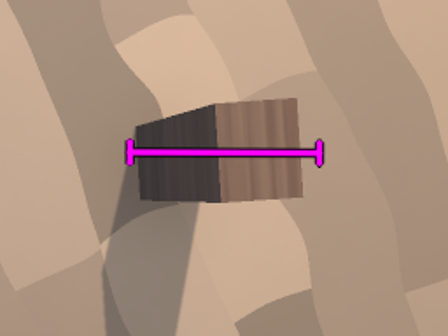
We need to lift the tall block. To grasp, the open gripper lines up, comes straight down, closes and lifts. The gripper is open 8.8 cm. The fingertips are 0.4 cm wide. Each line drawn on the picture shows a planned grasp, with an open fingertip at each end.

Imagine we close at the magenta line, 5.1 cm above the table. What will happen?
It's held firmly, and lifts cleanly.
